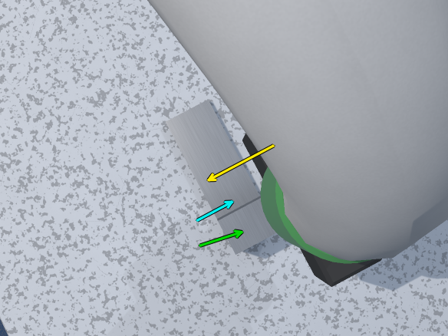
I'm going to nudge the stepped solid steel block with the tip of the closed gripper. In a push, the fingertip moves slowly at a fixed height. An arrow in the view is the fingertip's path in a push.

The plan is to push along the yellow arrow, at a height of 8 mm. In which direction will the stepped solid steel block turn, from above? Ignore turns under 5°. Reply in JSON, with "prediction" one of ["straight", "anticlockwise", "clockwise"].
{"prediction": "anticlockwise"}
